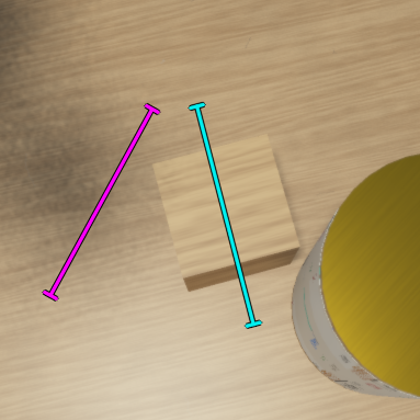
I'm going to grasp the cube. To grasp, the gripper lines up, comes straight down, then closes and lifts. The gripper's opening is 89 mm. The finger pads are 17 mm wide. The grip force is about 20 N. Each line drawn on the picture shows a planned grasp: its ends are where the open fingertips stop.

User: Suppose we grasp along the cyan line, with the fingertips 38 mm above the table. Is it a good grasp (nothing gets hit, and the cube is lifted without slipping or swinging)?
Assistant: Yes.
